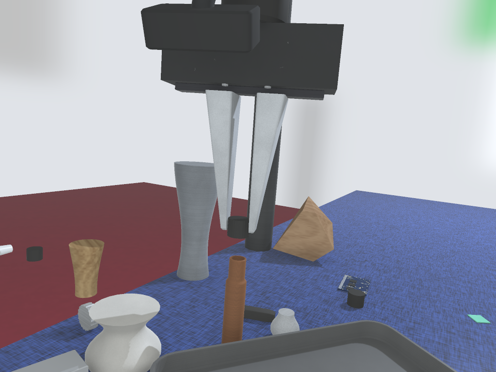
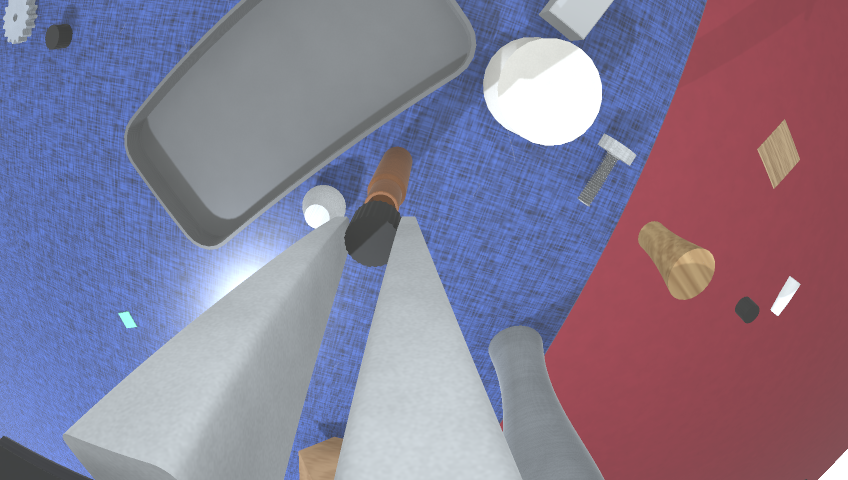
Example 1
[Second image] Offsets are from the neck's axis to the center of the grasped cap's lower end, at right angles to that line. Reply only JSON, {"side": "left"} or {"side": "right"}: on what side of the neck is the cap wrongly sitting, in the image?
{"side": "right"}

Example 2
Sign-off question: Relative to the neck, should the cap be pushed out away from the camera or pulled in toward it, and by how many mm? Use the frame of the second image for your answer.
Out away from the camera, 1.3 mm

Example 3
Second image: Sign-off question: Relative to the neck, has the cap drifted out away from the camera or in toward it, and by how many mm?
In toward the camera, 1.3 mm
